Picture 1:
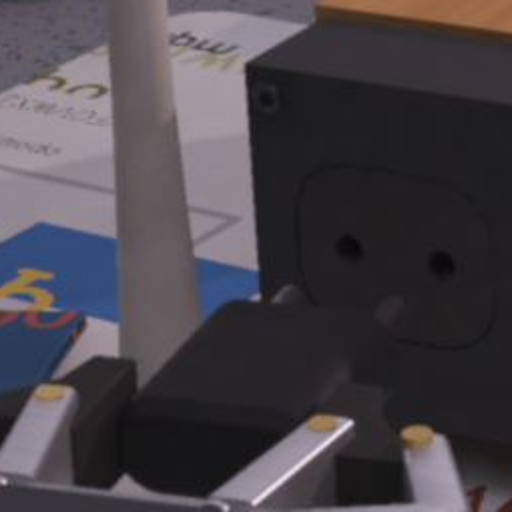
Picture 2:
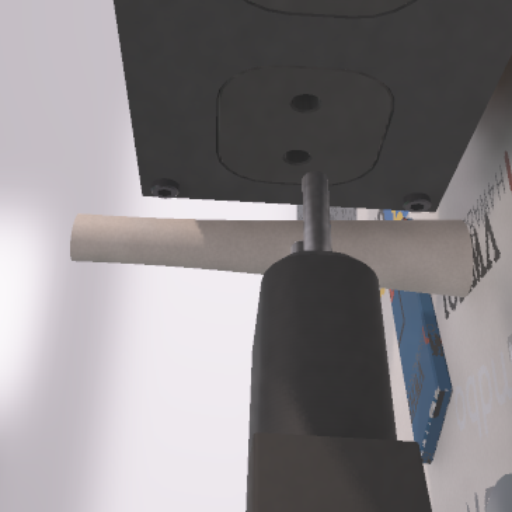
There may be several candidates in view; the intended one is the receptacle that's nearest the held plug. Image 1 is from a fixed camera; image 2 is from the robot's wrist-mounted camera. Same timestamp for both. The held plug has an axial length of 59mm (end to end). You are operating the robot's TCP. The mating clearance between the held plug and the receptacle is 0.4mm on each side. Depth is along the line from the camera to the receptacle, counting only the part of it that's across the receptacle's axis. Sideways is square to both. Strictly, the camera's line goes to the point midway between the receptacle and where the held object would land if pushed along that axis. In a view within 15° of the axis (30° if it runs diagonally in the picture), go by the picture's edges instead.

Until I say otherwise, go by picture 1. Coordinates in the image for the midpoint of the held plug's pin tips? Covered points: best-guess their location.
(344, 301)

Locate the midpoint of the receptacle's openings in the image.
(394, 257)

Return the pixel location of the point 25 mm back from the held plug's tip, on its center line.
(292, 363)

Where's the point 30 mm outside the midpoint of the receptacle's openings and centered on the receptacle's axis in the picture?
(304, 323)

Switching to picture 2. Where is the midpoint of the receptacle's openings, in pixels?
(301, 132)

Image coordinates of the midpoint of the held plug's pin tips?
(308, 213)

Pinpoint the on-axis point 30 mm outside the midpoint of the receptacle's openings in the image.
(301, 285)

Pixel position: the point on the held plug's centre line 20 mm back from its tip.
(311, 317)

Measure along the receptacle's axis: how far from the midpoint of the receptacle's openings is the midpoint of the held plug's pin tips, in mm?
17 mm

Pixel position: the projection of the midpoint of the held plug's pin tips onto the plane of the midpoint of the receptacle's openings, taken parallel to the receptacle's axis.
(308, 132)

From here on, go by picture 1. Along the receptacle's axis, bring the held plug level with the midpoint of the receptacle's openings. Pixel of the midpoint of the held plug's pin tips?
(394, 264)

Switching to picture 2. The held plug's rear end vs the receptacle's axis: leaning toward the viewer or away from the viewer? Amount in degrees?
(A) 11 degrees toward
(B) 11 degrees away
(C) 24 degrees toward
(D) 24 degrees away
A

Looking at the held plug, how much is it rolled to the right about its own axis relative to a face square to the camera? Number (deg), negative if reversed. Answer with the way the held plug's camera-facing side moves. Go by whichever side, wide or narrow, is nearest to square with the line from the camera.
+8

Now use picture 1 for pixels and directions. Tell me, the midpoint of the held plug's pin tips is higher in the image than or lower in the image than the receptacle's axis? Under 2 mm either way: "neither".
neither

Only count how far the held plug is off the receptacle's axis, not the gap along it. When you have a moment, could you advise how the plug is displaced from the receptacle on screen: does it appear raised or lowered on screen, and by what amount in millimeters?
Lowered, 1 mm

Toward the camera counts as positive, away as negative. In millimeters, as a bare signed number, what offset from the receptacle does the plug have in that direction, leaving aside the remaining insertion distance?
-1

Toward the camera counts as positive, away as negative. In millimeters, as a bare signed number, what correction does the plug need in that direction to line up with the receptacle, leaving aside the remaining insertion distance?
1
